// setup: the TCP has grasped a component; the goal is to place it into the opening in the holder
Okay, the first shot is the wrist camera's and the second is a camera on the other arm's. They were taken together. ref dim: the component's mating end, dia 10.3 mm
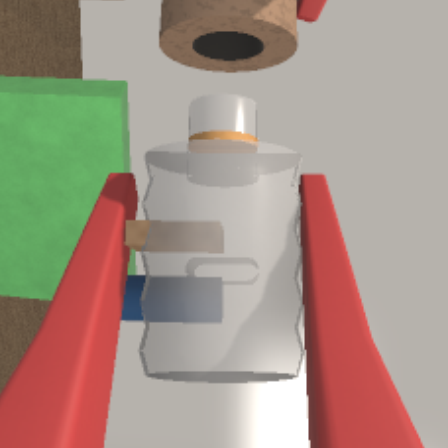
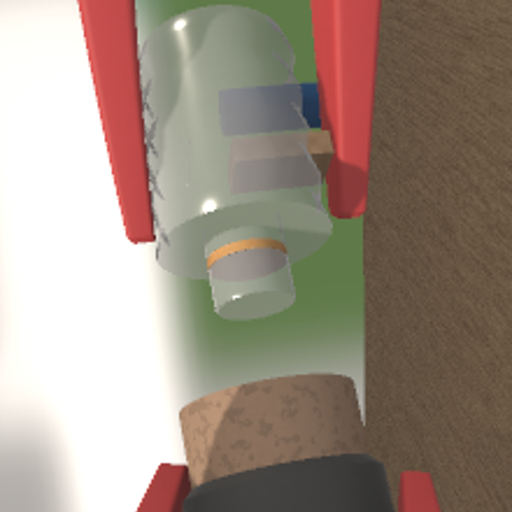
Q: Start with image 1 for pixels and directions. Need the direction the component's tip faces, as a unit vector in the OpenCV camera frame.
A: [-0.01, -0.94, 0.35]

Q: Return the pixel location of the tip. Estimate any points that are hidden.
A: [223, 104]

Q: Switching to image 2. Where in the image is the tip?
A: [256, 306]

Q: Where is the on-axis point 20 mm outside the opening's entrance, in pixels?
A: [240, 256]

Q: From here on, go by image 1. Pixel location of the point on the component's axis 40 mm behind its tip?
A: [221, 375]

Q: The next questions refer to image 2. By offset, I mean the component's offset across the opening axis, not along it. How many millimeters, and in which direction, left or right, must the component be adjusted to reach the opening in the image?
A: 0.8 mm, left

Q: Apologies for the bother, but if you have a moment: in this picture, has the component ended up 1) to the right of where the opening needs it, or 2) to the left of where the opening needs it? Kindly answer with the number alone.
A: 1

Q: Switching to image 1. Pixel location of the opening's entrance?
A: [228, 46]

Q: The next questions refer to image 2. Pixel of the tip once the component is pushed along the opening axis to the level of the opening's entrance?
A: [272, 392]

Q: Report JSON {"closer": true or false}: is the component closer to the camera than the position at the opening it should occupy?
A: {"closer": true}

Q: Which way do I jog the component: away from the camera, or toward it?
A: away

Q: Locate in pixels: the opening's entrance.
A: [267, 400]

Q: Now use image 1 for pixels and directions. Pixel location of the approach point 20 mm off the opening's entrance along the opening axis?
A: [225, 166]

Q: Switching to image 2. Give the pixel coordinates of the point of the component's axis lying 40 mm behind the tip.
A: [212, 53]

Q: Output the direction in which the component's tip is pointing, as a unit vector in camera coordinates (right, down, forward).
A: [0.22, 0.94, -0.25]

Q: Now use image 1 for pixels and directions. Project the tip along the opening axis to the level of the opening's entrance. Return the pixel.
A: [225, 36]

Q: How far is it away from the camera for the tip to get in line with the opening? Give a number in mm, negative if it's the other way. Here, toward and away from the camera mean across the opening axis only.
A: 3.9

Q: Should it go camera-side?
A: No.
